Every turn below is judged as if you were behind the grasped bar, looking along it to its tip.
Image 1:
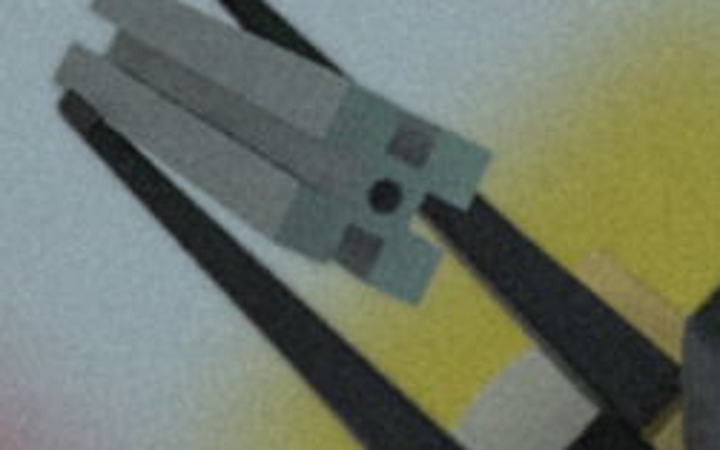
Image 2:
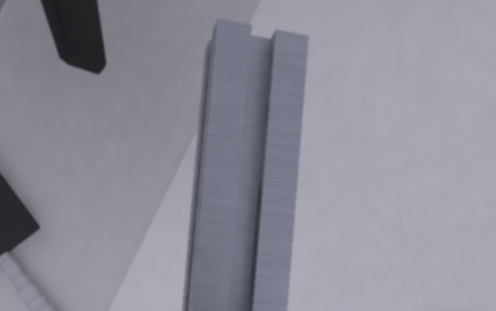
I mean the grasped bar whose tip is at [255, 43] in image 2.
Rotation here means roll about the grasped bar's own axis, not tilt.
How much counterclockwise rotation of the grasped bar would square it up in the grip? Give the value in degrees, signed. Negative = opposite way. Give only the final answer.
+18
